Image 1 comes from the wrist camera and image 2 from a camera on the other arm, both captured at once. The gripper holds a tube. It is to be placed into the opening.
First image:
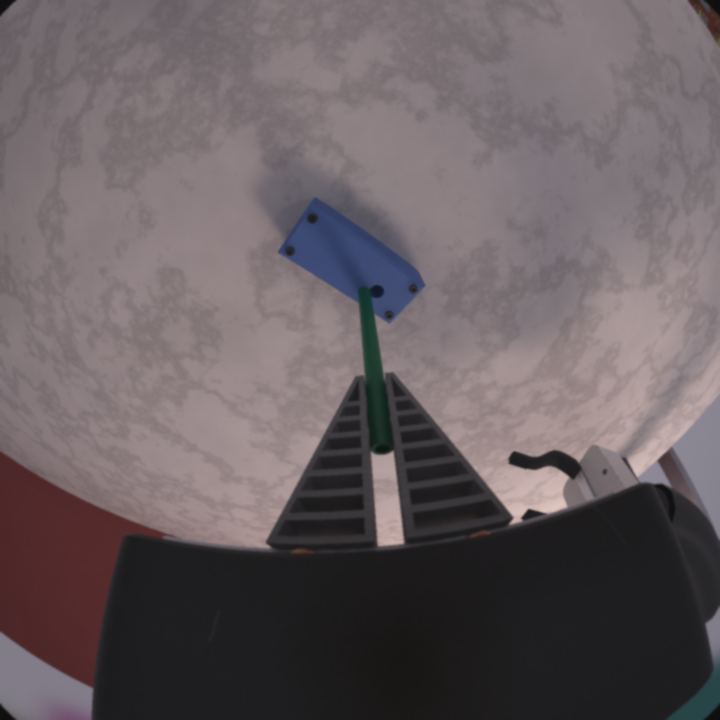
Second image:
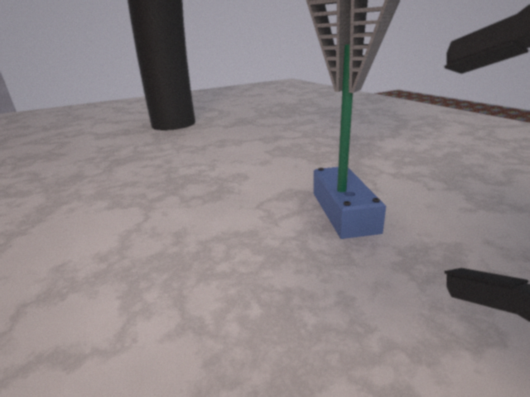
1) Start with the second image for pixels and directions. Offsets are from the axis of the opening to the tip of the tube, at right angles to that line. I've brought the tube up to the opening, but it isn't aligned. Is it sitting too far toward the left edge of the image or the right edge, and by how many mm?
The left edge, 6 mm
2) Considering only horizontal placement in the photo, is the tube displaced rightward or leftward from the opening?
It's displaced leftward.
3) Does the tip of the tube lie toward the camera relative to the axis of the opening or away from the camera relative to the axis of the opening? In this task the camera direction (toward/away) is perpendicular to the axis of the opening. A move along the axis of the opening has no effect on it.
Away
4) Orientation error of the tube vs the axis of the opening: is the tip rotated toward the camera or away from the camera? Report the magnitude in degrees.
Away, 1°
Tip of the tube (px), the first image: (364, 292)
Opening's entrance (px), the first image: (376, 291)
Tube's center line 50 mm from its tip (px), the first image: (370, 344)
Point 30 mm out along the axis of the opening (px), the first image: (381, 318)
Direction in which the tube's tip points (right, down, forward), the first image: [-0.04, -0.63, 0.78]
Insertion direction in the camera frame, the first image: [-0.03, -0.62, 0.78]
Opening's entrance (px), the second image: (349, 194)
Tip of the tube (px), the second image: (341, 190)
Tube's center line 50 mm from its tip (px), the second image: (345, 127)
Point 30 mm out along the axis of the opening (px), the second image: (352, 156)
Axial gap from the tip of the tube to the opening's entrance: 1 mm
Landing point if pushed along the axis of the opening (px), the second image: (341, 191)
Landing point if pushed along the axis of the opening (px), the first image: (364, 291)
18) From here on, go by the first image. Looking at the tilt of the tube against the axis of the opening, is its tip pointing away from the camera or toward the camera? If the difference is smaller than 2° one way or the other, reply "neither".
neither
